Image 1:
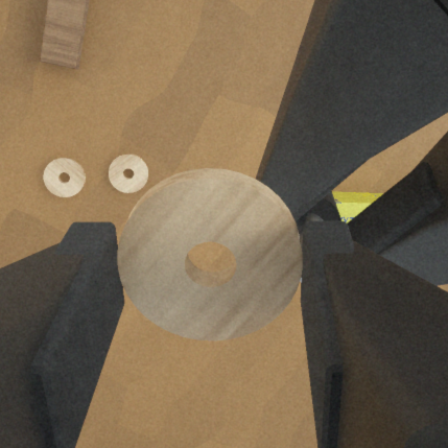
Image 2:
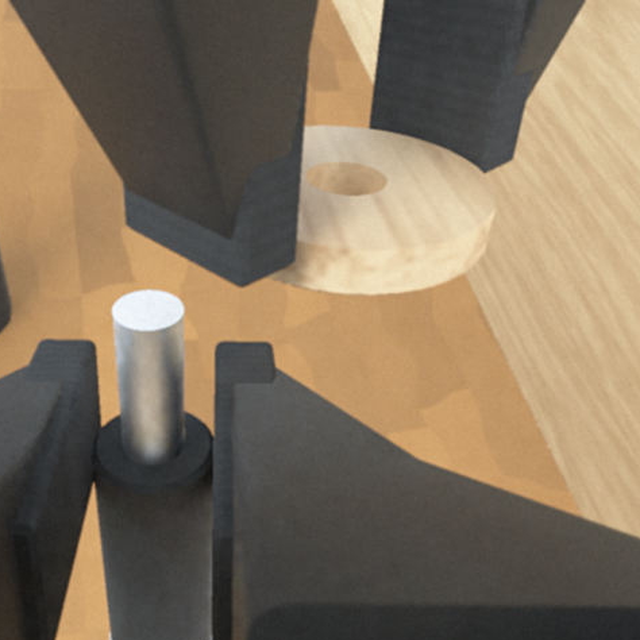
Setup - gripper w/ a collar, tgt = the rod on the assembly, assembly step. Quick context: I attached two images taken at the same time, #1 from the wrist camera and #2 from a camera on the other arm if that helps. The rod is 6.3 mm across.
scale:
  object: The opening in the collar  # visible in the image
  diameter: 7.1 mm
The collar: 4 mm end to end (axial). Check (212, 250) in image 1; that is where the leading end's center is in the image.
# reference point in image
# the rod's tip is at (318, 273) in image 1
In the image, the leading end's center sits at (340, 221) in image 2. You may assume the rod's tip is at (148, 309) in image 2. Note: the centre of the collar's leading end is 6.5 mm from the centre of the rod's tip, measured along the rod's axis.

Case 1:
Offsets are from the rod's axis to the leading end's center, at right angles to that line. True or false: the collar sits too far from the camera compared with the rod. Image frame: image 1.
False

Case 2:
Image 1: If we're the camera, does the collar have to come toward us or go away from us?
away from us

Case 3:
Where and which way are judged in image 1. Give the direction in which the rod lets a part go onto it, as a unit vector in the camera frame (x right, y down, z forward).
[-0.02, -0.40, 0.91]

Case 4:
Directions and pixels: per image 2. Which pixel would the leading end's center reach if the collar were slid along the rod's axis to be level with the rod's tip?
(333, 281)

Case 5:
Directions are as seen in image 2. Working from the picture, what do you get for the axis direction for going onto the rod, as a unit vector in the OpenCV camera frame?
[-0.02, 0.82, 0.58]

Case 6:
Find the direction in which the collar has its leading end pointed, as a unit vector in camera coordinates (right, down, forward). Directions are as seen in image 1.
[-0.02, -0.40, 0.91]

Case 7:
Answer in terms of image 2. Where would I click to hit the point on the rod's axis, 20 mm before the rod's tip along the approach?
(139, 86)

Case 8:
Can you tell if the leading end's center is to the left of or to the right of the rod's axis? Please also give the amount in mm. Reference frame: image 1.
left, 15.7 mm

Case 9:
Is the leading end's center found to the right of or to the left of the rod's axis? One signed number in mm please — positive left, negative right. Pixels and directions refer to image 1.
15.7

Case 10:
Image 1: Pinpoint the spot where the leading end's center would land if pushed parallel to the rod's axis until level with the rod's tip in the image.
(214, 230)
